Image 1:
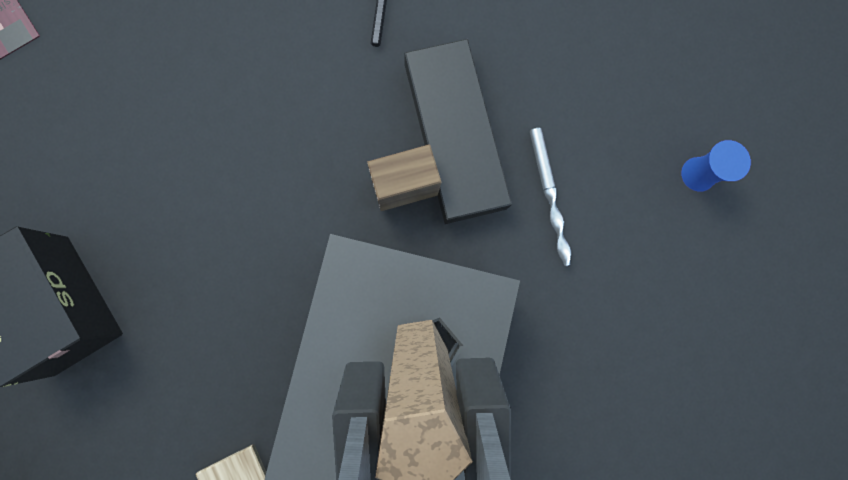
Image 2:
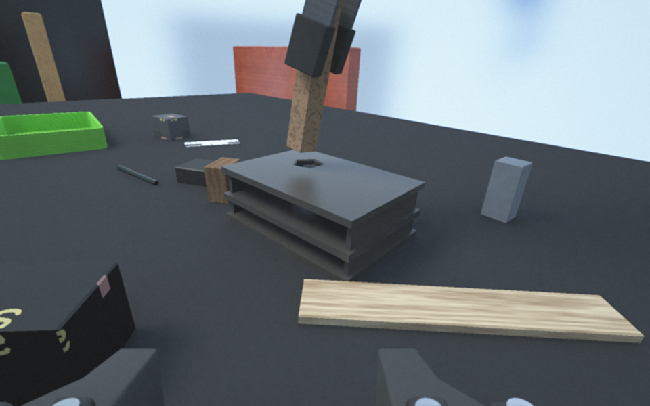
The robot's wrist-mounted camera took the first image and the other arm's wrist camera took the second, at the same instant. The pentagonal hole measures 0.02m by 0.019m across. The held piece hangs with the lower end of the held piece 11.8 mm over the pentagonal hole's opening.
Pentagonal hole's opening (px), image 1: (432, 348)

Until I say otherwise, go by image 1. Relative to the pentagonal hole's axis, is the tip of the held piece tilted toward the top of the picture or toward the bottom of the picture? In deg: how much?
Up, 10°

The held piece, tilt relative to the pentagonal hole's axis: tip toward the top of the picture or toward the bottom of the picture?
Up
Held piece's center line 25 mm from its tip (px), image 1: (419, 365)
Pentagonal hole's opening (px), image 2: (307, 163)
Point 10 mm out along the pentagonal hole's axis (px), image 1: (433, 350)

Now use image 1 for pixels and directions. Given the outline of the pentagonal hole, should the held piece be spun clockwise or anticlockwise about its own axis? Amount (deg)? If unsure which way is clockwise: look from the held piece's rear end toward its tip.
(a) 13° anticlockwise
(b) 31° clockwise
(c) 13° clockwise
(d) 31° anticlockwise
a

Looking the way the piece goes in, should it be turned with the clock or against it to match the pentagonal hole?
Against it
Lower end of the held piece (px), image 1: (418, 345)
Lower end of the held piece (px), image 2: (301, 147)

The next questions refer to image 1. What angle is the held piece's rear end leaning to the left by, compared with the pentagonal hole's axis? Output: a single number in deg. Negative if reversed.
+1

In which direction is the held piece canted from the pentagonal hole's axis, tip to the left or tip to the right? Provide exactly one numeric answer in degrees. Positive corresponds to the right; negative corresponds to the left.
+1
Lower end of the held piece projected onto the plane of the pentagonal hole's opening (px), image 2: (301, 164)
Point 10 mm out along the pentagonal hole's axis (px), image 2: (308, 148)

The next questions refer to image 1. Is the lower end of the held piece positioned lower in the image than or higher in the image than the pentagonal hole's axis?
Higher

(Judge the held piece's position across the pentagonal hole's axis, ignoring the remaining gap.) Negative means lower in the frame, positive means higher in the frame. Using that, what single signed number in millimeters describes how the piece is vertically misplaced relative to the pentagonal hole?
+2.1 mm
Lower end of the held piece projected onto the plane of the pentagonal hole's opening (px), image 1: (417, 342)

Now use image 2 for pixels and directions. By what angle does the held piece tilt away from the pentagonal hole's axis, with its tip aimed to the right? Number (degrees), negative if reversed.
-8

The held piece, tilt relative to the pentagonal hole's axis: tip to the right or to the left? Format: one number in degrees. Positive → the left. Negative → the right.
+8
